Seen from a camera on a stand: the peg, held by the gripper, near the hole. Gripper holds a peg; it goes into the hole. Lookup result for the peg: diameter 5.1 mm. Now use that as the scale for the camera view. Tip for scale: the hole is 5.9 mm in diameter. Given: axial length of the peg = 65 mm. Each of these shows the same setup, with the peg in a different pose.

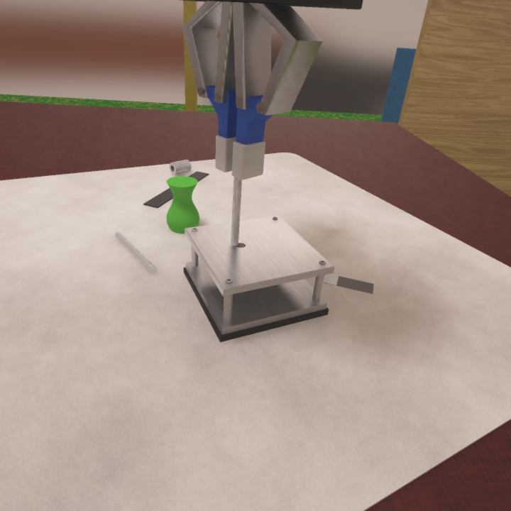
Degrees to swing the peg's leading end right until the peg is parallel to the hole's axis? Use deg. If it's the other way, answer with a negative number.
0
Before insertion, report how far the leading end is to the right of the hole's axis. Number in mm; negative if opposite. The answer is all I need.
-4.1
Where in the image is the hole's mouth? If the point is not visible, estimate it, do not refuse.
[240, 245]
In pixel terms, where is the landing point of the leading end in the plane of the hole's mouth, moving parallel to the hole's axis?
[234, 245]

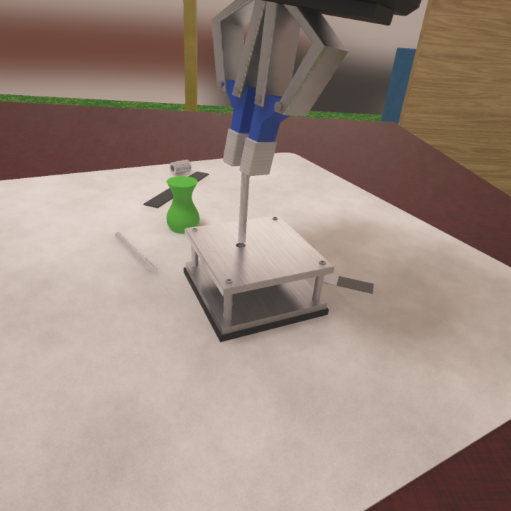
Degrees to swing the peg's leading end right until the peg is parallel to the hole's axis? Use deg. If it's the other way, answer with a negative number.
0
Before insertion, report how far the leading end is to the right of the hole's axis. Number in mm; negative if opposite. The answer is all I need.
0.5
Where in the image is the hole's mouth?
[240, 245]
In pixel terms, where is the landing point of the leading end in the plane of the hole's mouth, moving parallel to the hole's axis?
[241, 244]

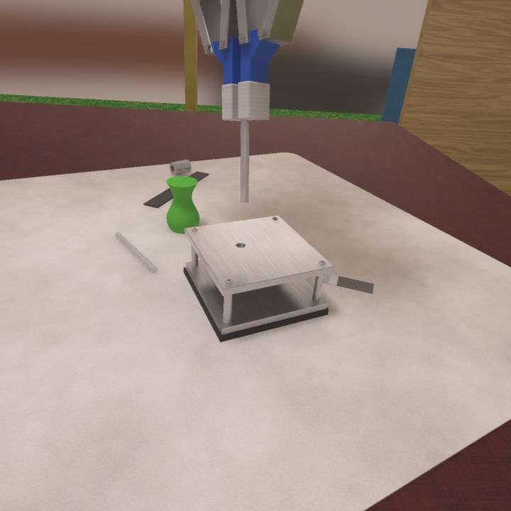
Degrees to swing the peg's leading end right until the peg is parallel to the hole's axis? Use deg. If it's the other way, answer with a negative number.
-3
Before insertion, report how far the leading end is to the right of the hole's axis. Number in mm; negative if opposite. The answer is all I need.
1.0
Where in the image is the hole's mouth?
[240, 245]
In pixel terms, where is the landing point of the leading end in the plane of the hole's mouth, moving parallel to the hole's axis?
[242, 242]

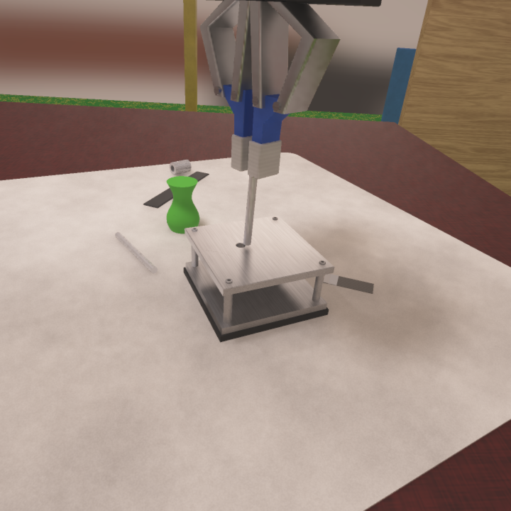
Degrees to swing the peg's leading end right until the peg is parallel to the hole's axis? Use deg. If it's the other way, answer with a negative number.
1
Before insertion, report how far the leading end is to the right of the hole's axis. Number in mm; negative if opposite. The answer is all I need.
4.0
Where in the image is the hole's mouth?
[240, 245]
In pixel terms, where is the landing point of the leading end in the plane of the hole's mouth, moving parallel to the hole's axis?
[246, 246]

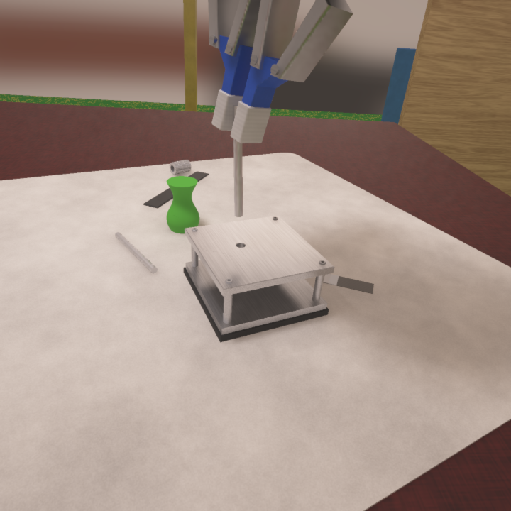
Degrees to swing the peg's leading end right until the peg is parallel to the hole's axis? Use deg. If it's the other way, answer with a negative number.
-3
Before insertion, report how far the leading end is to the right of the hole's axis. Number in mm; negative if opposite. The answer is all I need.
-2.3
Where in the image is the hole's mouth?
[240, 245]
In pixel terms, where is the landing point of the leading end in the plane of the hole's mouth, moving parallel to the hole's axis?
[237, 246]

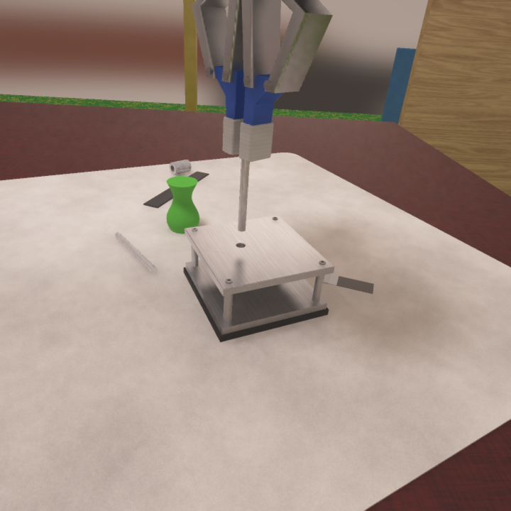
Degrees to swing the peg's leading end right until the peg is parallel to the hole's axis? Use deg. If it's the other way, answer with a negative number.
0
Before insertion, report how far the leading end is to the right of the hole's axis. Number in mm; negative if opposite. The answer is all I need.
0.0
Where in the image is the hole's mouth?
[240, 245]
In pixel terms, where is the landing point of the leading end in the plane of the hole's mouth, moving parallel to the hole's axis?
[240, 245]

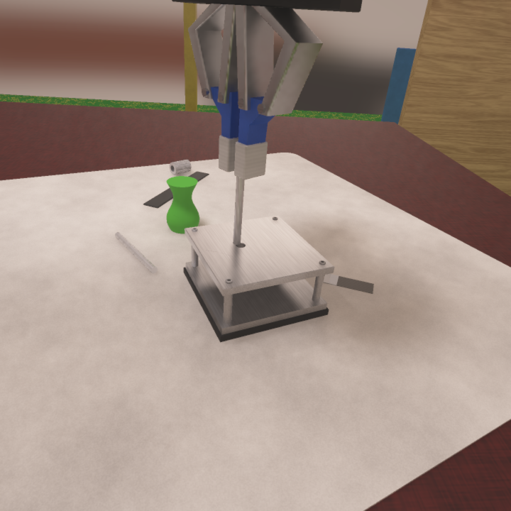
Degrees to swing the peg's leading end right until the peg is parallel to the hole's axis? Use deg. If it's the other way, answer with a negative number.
0
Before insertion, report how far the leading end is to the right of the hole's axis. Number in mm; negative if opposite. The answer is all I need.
-2.7
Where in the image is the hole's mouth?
[240, 245]
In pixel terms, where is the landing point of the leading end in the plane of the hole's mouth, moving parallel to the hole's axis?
[236, 243]

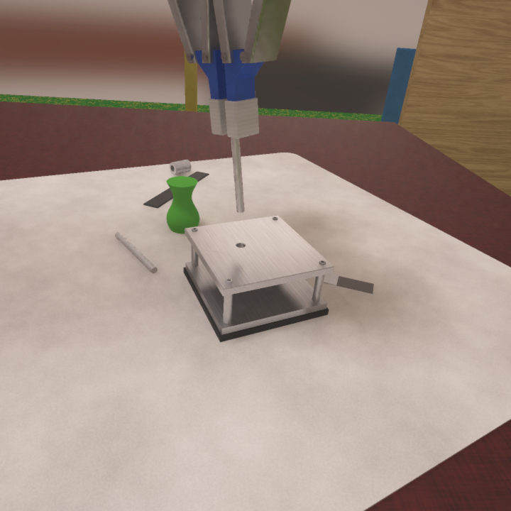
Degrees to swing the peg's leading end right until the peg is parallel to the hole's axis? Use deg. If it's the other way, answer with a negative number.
-7
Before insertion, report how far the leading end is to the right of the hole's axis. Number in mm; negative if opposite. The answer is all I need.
-1.3
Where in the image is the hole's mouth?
[240, 245]
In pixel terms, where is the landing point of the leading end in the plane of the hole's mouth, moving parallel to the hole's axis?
[239, 239]
